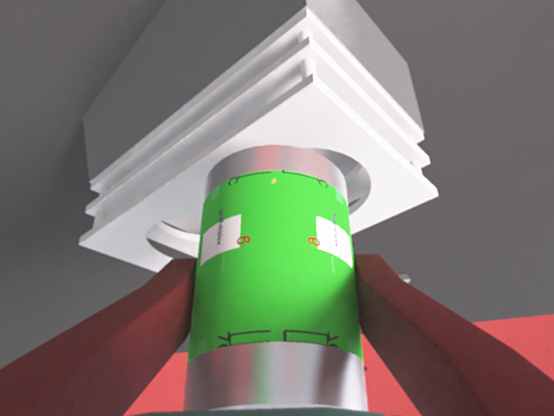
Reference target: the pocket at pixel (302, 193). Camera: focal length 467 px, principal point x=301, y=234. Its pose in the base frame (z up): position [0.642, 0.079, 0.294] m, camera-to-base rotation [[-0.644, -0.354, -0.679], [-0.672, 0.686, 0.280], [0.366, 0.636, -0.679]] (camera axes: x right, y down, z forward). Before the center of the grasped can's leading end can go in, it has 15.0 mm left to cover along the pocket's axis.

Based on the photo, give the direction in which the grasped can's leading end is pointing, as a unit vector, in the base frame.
[-0.04, -0.42, -0.91]
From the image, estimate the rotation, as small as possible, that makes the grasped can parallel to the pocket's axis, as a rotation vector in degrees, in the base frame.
[0, -2, 1]
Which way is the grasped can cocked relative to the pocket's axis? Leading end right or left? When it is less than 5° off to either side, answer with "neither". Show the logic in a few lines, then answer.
Leading end at x=276, y=188
50 mm back along its center line: x=275, y=320
If it were straight, that would be at x=280, y=322
The difference has a component of 4.7 px left
At about 3.3 px/mm, that's 4.7 / 3.3 = 1.4 mm
Its back end leans asin(1.4 / 50) = 2° that way, so its leading end points right
Answer: neither
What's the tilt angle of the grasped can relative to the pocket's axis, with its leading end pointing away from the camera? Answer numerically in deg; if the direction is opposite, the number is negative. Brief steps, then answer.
If it were straight, the grasped can would be seen about 54° from end-on
It's seen about 53° from end-on
Its back end leans 54 - 53 = 1° closer to the camera, so its leading end points farther from the camera
Answer: 1
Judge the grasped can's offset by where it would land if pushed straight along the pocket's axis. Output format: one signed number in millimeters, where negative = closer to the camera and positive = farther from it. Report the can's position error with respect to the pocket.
-25.1
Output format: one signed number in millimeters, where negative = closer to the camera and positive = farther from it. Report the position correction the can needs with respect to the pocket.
25.1
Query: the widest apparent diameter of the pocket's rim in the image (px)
137
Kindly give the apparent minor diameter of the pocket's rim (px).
80
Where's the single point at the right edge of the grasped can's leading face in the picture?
x=339, y=186
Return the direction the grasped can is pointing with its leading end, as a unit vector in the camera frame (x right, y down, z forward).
[-0.03, -0.85, 0.52]
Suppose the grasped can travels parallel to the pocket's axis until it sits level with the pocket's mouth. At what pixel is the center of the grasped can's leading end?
x=274, y=155
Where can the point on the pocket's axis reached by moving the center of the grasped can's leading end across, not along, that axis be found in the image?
x=305, y=223
